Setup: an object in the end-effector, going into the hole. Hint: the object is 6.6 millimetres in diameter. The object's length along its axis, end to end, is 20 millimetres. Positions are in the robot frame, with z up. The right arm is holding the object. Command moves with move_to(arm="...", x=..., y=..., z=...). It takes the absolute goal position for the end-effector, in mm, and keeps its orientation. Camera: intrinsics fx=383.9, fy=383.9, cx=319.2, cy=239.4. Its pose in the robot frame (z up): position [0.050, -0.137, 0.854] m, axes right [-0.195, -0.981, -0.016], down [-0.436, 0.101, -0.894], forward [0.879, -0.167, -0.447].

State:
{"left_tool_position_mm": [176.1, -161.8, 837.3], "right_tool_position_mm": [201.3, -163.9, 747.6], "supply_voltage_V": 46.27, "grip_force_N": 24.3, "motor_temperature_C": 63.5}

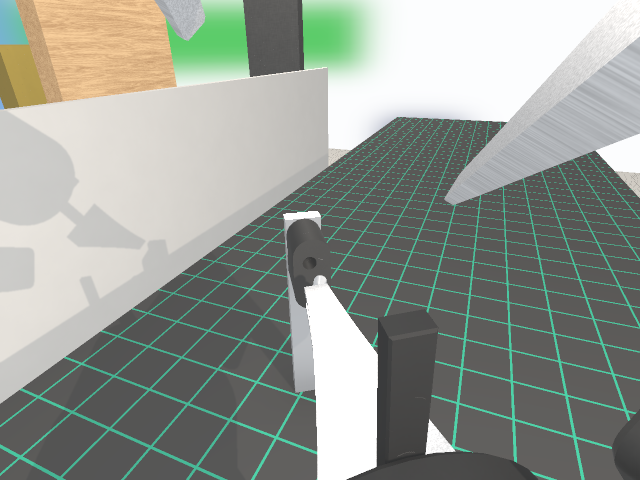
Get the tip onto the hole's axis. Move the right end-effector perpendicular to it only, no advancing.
move_to(arm="right", x=201.3, y=-161.5, z=748.5)
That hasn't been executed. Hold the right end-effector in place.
move_to(arm="right", x=201.3, y=-163.9, z=747.6)
